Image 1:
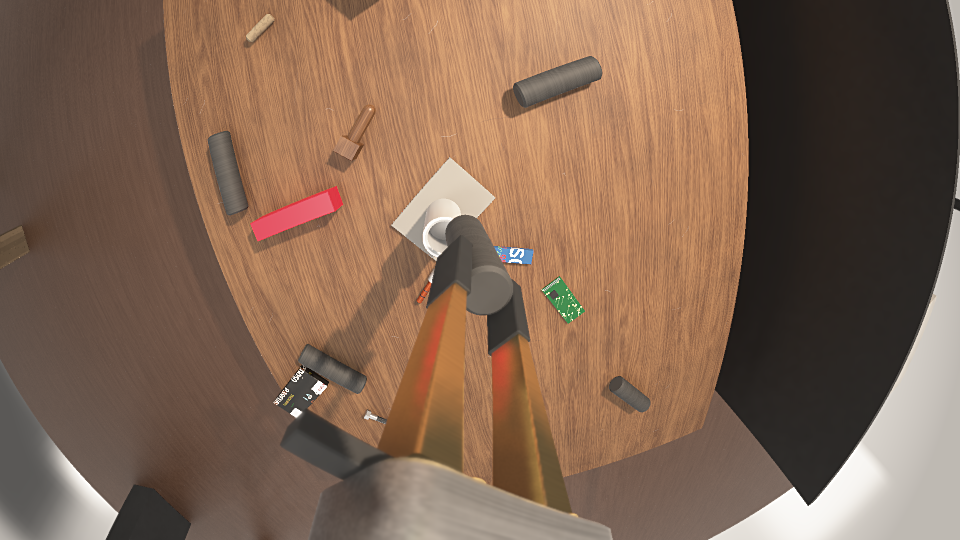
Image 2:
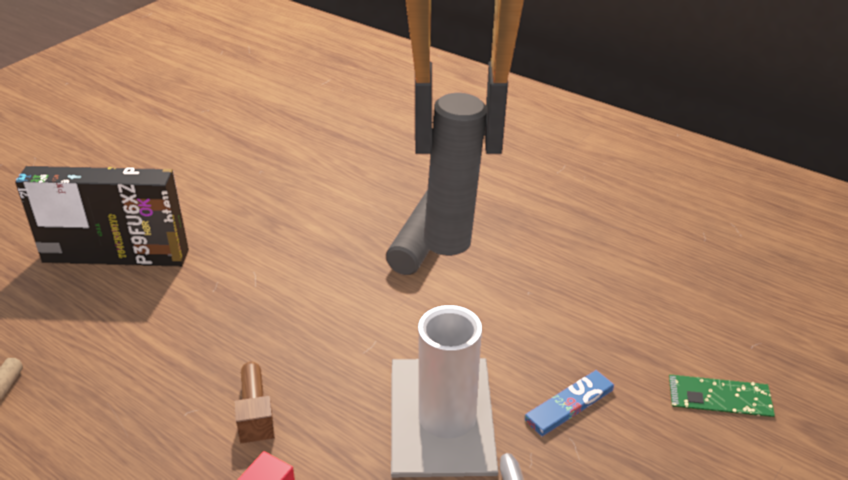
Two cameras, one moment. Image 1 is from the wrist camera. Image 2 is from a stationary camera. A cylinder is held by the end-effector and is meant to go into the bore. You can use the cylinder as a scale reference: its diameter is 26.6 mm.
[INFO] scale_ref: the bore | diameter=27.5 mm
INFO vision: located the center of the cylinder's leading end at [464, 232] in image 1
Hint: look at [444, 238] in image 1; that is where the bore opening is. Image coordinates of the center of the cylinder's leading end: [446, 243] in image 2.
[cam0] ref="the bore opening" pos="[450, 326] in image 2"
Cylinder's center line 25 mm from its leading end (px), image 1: [468, 245]
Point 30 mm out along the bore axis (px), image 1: [444, 250]
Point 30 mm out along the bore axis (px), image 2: [451, 286]
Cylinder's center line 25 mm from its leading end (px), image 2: [450, 206]
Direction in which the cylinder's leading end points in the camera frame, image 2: [-0.06, 0.79, 0.61]
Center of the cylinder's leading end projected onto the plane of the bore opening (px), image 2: [445, 300]
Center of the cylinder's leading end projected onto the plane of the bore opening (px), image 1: [460, 217]
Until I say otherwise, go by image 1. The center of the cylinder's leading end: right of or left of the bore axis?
Right
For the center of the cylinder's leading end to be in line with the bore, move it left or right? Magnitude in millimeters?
15 mm left
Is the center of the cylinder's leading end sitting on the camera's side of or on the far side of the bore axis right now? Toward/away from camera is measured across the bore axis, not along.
Camera's side
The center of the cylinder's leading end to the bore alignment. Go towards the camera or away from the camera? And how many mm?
16 mm away
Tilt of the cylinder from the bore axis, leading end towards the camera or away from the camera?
Towards
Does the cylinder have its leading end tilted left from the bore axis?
Yes
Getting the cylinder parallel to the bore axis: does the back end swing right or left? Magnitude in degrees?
3° left
